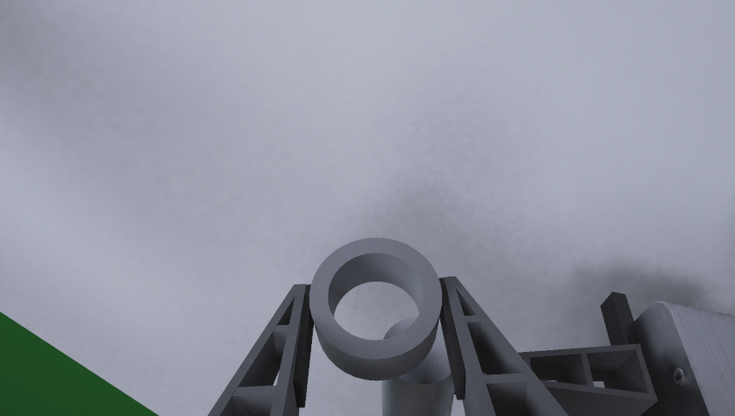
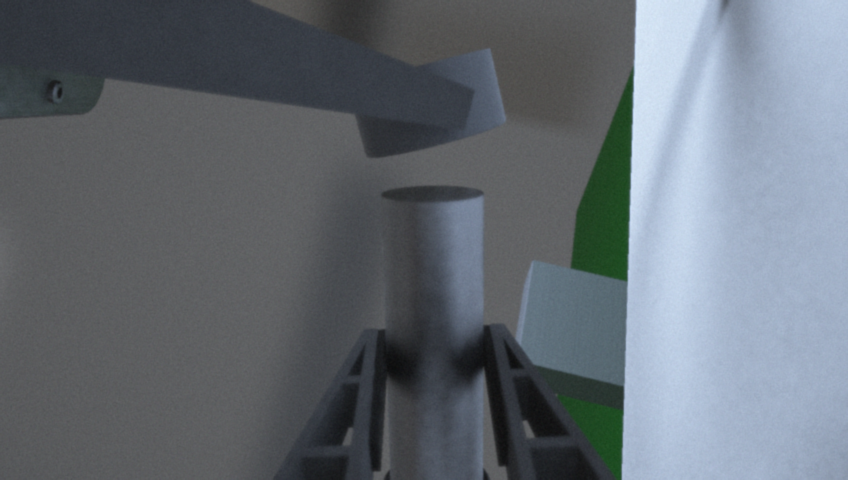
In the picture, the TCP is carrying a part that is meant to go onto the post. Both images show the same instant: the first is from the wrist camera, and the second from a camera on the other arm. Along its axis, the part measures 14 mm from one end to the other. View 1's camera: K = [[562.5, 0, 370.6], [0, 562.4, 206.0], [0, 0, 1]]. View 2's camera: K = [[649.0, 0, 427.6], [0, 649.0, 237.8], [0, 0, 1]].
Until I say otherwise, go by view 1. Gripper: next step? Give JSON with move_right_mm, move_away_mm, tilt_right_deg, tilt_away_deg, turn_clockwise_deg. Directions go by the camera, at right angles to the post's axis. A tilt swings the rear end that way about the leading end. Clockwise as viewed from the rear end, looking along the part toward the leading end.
{"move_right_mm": 11.0, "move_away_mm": -1.1, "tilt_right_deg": 0, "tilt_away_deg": 13, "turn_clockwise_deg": 0}
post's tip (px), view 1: (420,348)
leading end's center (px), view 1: (376,320)
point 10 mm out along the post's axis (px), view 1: (422,324)
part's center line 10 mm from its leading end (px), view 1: (375,303)
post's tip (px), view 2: (432,193)
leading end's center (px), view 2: (435,138)
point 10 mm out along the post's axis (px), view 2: (431,140)
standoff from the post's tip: 9.4 mm
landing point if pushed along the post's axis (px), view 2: (436,184)
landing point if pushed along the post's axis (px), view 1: (377,343)
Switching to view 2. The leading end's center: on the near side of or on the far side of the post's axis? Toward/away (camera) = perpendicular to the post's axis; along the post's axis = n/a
far side
